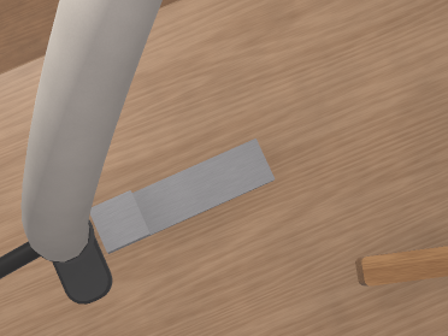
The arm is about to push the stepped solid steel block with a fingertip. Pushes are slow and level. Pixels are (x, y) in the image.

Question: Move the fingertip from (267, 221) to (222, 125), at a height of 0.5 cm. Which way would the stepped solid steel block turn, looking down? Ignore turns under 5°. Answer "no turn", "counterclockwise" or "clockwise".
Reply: counterclockwise
